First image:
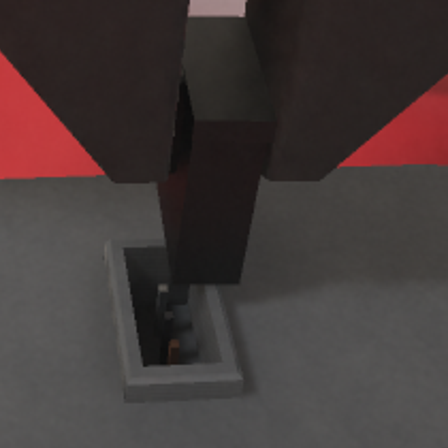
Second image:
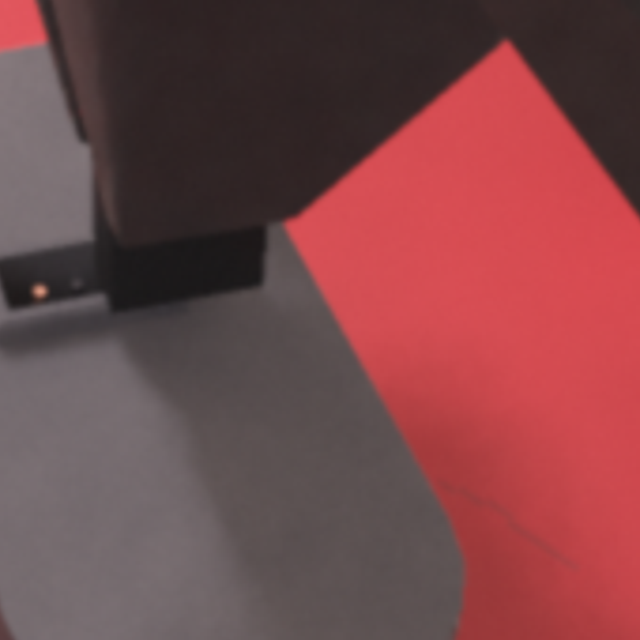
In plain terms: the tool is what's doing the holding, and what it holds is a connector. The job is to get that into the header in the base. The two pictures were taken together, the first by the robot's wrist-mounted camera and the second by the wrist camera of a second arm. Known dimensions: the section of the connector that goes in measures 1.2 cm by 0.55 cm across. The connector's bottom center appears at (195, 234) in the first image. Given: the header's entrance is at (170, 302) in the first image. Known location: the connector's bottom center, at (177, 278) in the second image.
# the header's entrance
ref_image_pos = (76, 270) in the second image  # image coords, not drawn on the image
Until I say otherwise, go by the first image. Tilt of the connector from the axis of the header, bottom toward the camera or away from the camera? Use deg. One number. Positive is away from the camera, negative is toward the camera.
+1
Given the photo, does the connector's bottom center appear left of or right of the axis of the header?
right
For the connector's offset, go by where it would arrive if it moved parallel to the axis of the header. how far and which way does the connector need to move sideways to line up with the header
1 mm left
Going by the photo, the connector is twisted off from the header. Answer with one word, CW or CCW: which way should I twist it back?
CCW
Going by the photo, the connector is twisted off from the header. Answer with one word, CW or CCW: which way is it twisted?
CW
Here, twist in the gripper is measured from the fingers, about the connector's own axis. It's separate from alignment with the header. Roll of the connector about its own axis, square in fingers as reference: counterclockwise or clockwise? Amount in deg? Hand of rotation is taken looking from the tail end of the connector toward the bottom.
0°
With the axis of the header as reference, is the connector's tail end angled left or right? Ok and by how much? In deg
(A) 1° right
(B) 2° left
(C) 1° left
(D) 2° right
D
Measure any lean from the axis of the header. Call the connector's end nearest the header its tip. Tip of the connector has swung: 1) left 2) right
1
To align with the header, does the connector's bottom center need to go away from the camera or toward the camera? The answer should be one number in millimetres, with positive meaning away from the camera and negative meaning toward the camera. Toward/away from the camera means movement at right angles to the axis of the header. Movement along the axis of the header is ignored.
-8
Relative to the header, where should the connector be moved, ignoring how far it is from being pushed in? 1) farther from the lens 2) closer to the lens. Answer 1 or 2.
2
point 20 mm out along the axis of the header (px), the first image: (190, 101)
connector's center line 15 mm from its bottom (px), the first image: (217, 95)
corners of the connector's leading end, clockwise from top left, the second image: (93, 267), (242, 240), (263, 289), (111, 317)
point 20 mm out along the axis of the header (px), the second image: (75, 68)
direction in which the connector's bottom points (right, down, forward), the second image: [0.10, 0.75, 0.66]
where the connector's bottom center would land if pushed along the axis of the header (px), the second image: (177, 281)
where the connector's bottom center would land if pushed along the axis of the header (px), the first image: (195, 237)
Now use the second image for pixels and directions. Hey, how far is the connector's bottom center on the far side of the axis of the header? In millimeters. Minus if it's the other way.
-1
